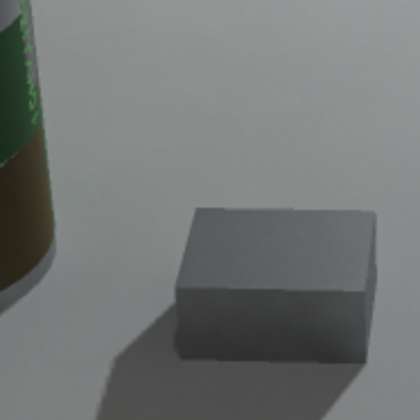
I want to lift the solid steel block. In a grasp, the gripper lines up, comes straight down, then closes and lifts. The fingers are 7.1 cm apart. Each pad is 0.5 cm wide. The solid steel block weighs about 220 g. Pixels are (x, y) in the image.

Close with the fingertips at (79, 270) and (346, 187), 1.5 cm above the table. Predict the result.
It slips out as the fingers close.
